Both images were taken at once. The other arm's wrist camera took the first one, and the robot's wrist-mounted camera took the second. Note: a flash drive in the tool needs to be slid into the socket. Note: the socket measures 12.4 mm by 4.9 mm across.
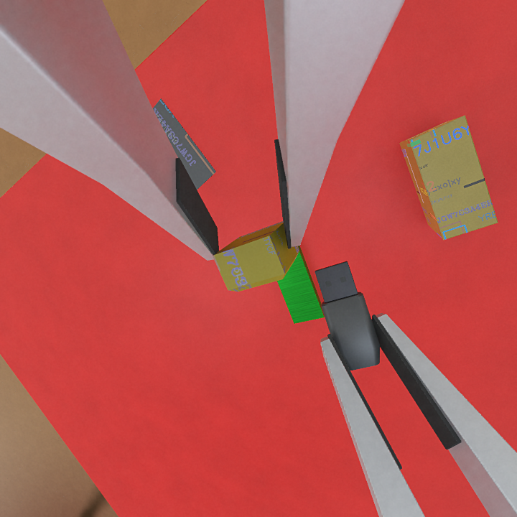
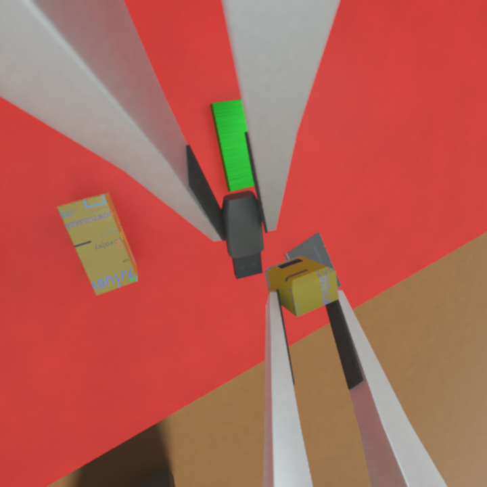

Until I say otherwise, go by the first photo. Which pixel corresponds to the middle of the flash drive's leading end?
(330, 265)

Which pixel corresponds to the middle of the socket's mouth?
(272, 269)

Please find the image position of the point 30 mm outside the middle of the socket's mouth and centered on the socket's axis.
(299, 333)

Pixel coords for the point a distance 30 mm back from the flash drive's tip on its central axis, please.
(357, 346)

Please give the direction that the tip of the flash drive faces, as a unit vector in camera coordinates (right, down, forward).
[-0.30, -0.95, 0.06]

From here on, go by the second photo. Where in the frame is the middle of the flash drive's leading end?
(248, 273)

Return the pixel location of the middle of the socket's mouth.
(290, 263)

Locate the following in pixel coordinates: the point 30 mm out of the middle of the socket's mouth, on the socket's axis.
(279, 202)

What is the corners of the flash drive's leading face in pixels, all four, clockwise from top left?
(234, 274), (259, 267), (263, 273), (236, 280)

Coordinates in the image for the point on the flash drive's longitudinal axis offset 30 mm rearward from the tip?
(240, 211)

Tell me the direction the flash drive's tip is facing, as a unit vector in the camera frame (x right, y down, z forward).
[0.11, 0.85, 0.51]

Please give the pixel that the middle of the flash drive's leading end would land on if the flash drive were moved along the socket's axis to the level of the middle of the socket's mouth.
(250, 281)

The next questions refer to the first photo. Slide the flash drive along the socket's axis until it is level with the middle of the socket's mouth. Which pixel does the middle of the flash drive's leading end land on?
(327, 255)

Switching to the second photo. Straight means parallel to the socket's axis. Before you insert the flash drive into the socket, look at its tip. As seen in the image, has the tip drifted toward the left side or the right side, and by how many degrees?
The left side, 5 degrees

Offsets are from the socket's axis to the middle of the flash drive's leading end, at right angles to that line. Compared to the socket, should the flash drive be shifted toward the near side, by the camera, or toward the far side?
Toward the far side, 12.8 mm.

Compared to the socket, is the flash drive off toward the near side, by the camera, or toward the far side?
Toward the near side, 12.8 mm.

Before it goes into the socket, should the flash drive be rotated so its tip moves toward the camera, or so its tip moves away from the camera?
It should be rotated so its tip moves toward the camera.

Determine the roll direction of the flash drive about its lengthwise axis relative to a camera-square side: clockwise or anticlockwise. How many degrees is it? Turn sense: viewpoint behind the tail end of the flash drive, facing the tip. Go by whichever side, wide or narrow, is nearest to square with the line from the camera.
Anticlockwise, 12°

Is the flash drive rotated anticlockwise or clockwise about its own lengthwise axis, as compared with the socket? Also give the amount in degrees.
Clockwise, 10°

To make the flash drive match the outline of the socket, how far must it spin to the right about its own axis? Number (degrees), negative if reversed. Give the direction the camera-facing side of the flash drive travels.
10

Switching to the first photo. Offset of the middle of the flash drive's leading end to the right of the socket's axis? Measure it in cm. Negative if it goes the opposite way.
2.10
